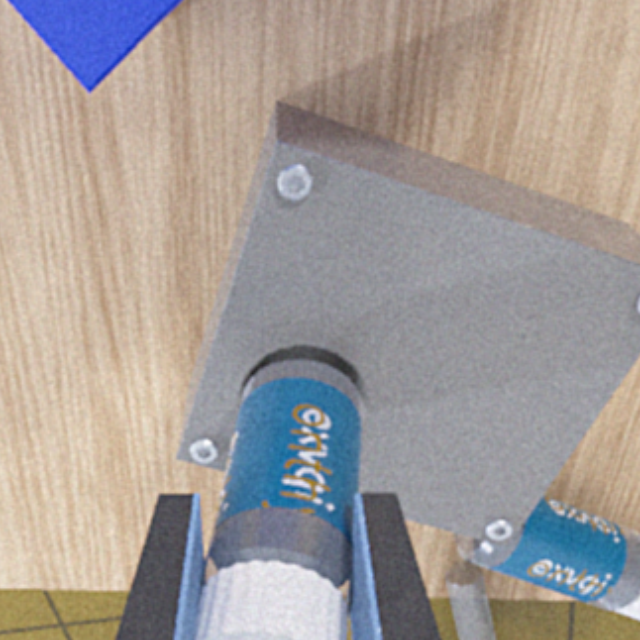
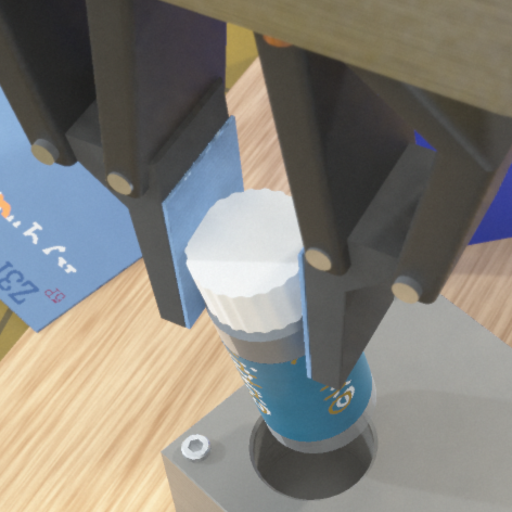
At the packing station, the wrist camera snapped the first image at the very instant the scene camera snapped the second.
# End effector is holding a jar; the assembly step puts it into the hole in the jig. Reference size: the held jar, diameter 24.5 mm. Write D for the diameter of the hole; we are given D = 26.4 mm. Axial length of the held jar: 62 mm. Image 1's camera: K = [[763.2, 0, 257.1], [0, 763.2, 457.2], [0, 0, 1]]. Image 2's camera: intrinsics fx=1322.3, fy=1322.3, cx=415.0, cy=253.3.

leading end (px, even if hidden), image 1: (302, 401)
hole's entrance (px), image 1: (302, 401)
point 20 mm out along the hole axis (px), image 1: (305, 456)
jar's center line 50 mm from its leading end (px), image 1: (274, 605)
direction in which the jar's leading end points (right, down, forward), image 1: [0.13, -0.70, 0.71]
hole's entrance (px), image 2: (313, 443)
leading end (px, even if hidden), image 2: (322, 405)
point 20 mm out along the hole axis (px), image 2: (309, 393)
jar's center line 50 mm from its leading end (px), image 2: (266, 279)
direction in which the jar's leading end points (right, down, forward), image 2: [0.15, 0.55, 0.82]
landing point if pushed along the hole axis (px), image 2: (323, 425)
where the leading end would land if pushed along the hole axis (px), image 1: (301, 381)
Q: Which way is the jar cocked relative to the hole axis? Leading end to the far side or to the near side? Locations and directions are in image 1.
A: near side
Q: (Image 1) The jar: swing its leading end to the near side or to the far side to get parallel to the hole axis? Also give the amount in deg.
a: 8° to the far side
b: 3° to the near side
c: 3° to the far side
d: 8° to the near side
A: a
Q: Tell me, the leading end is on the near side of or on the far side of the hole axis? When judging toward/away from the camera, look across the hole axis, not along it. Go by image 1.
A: near side
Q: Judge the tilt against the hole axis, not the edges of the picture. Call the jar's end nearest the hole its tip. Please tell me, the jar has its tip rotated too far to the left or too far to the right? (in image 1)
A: Too far to the right.
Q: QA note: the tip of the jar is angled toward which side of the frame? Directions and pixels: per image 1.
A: Right
